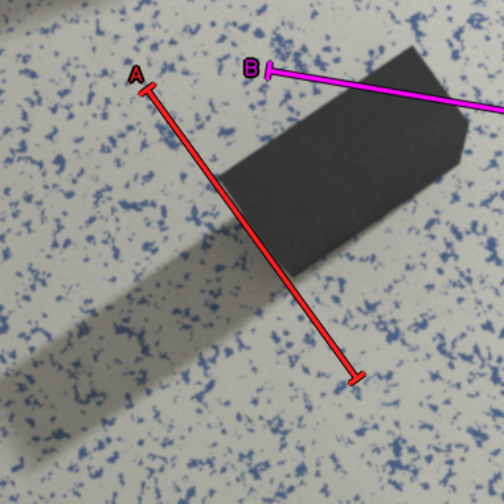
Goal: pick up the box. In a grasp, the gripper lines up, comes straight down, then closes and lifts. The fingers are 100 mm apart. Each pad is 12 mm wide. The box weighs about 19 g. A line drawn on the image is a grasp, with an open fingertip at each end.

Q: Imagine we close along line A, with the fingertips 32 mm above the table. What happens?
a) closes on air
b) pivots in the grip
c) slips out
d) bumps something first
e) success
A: e
